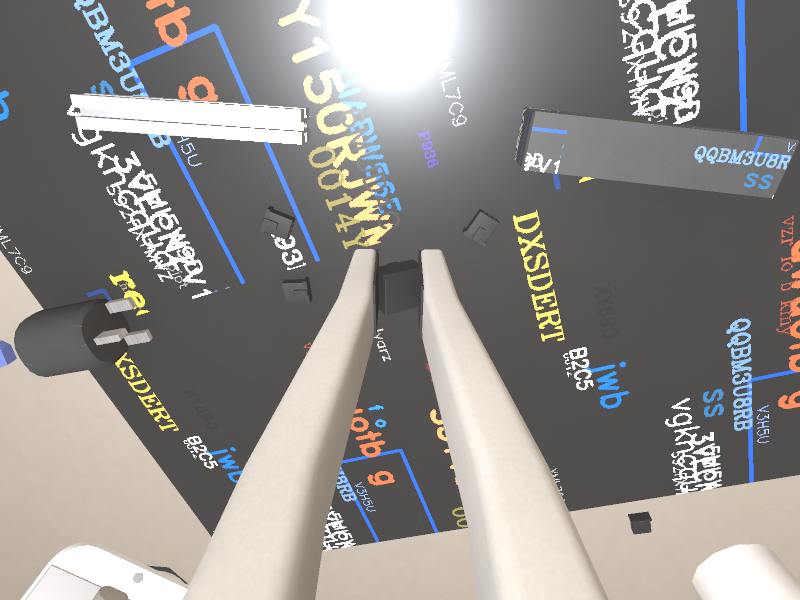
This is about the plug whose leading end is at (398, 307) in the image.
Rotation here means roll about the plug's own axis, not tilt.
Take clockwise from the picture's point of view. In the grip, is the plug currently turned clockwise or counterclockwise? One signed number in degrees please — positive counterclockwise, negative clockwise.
+29

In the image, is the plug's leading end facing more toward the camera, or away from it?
Away

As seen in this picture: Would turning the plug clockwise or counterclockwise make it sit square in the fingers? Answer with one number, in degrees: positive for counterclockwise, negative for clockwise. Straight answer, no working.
-29

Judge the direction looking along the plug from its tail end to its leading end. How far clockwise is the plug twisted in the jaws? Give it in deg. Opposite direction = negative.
-29

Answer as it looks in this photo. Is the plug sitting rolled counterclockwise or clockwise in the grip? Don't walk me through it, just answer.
Counterclockwise
